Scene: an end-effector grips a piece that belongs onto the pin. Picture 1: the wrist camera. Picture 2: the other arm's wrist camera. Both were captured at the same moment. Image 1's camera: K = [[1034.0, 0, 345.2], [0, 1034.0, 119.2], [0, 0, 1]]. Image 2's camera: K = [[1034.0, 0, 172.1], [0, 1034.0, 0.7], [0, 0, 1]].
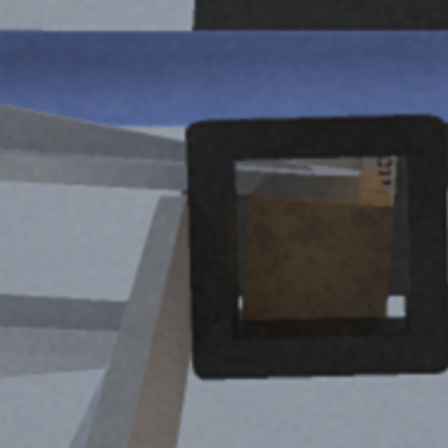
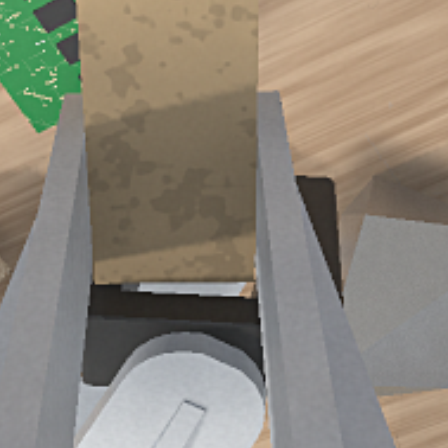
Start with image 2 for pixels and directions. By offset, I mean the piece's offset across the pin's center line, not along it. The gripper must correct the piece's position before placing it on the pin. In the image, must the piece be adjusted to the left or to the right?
To the left
